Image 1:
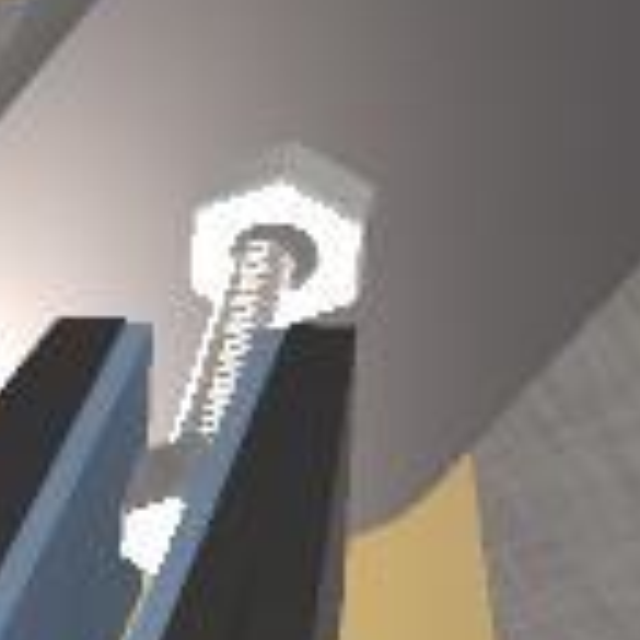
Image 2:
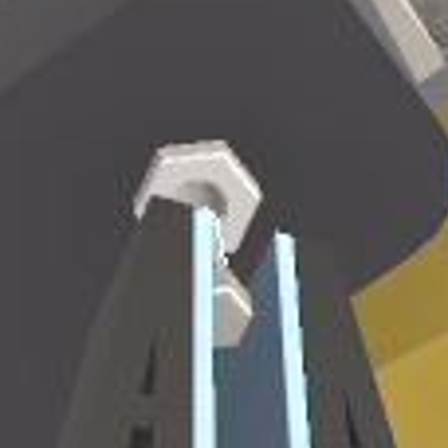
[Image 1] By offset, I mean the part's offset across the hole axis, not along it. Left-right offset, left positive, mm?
1 mm

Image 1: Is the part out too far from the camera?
No
